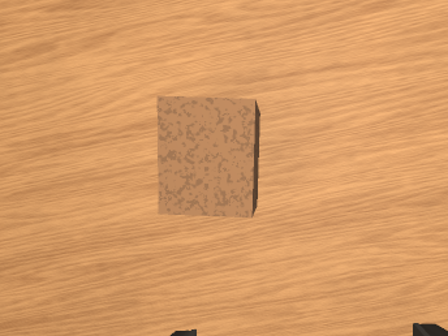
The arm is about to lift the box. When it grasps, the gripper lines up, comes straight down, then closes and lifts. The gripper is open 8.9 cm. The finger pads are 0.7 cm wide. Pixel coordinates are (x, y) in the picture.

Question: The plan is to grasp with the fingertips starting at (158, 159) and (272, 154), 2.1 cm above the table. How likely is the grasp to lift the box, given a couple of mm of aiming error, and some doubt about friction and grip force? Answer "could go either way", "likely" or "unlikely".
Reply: likely
